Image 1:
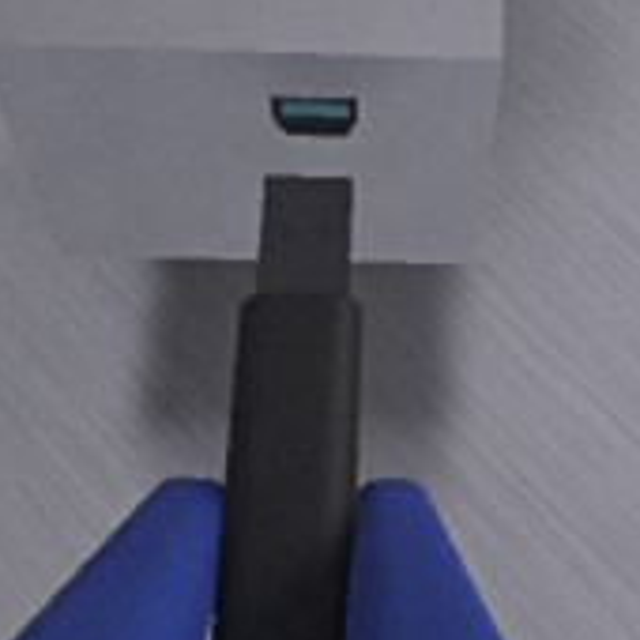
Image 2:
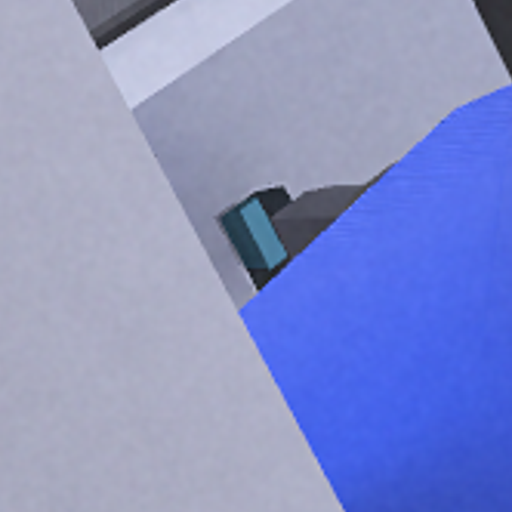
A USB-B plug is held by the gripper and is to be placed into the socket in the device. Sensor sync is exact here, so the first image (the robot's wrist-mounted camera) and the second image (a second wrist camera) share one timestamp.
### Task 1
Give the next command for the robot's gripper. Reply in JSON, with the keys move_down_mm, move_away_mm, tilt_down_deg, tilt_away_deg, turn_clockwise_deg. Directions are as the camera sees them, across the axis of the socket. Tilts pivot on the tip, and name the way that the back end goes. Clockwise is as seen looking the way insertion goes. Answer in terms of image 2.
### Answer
{"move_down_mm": 0.0, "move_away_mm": 0.0, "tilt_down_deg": 0, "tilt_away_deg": 0, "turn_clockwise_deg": 0}
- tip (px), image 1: x=310, y=193
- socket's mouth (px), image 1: x=315, y=117
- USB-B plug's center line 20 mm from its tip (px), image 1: x=297, y=398
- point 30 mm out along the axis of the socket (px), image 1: x=296, y=417
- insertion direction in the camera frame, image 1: [-0.02, -0.86, 0.51]
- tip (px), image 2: x=317, y=233
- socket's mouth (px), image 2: x=268, y=233
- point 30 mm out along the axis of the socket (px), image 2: x=463, y=233
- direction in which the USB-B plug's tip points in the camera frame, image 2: [-0.65, 0.15, 0.75]
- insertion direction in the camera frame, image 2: [-0.64, 0.15, 0.75]
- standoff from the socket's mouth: 8 mm
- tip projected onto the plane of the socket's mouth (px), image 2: x=268, y=233
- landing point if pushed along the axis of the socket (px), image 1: x=315, y=116
